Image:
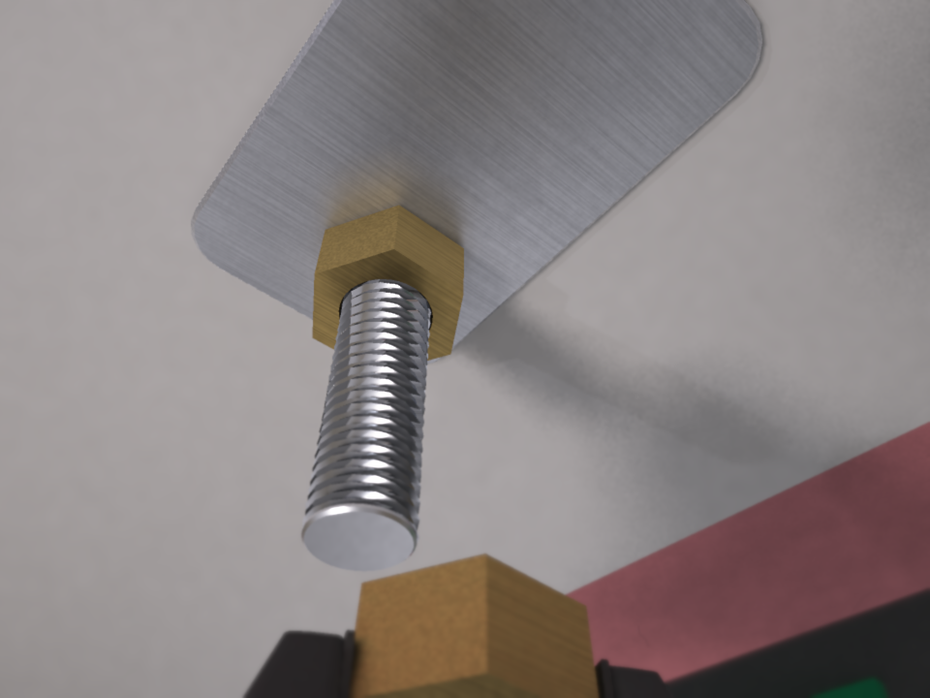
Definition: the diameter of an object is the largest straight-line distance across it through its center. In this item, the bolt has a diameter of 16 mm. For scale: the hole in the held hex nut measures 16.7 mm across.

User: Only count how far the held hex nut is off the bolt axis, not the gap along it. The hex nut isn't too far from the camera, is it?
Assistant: No, it isn't.
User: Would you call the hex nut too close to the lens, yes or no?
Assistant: Yes
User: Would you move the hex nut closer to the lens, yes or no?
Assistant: No
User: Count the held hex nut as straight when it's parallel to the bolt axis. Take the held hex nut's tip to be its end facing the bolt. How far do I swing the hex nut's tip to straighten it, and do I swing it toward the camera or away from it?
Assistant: 6.3°, toward the camera
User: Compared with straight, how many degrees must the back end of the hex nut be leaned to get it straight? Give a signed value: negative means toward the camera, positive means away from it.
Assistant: +6.3°
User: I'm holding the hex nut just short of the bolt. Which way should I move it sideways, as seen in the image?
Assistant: Left.
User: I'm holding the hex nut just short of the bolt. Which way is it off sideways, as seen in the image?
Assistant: Right.
